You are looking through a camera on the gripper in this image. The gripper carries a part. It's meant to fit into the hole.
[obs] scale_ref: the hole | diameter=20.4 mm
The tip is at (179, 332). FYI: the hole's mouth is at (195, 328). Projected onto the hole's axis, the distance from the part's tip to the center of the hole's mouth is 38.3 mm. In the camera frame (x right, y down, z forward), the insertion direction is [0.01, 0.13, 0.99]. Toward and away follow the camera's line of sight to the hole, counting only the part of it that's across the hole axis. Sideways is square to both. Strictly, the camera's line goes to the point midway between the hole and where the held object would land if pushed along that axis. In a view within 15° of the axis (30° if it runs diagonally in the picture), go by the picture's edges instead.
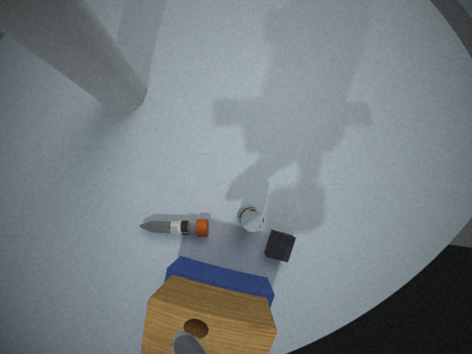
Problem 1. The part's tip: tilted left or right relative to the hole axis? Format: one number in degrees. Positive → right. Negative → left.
-26.5
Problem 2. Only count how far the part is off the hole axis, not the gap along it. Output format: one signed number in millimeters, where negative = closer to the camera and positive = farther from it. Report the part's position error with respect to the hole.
-18.2
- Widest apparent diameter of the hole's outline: 26 px
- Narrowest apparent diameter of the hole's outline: 19 px
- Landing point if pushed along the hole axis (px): (190, 307)
